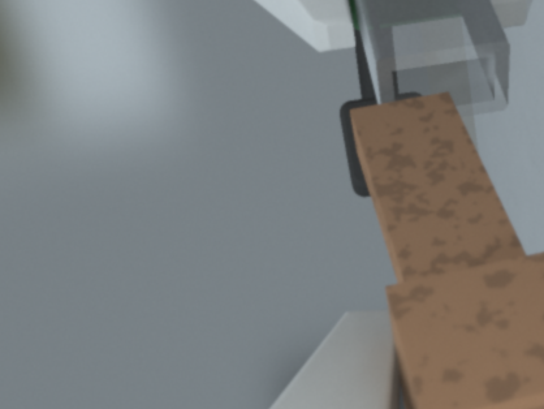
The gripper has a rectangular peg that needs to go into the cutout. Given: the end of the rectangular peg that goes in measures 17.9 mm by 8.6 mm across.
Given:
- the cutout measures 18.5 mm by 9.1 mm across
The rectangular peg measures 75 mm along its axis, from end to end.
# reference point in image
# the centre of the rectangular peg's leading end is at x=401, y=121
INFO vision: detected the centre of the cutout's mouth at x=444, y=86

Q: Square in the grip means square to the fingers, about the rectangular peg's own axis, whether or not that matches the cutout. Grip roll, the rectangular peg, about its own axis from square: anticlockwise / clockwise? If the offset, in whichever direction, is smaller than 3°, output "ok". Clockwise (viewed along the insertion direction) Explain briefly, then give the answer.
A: Across its tip, its midline runs from x=353, y=130 to x=449, y=112
Square in the fingers, that would run from x=353, y=130 to x=449, y=113
So it's rolled about 1° anticlockwise
Answer: ok
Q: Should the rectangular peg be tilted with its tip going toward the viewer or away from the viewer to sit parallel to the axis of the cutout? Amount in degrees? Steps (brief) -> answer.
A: Tip at x=401, y=121
50 mm back along its center line: x=477, y=316
If it were straight, that would be at x=460, y=337
The difference has a component of 13.7 px toward the viewer
At about 4.17 px/mm, that's 13.7 / 4.17 = 3.3 mm
Its tail end leans asin(3.3 / 50) = 4° that way, so its tip points away from the viewer
Answer: 4° toward
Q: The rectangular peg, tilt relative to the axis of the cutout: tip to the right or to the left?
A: Left
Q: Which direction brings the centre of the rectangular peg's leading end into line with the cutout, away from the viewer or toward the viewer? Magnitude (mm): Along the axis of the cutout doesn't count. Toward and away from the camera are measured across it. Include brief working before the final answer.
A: Tip at x=401, y=121, cutout at x=444, y=86
Gap along the axis ≈ 2.7 mm
Pushed straight in, it lands at x=399, y=112
Its miss has a component of 11.3 px away from the viewer
Scale that way ≈ 4.67 px/mm
Offset = 11.3 / 4.67 = 2.4 mm
Answer: 2.4 mm toward
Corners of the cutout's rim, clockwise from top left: x=391, y=71, x=495, y=55, x=494, y=100, x=396, y=115
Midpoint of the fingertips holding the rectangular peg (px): x=501, y=318
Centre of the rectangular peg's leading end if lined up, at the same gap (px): x=447, y=95
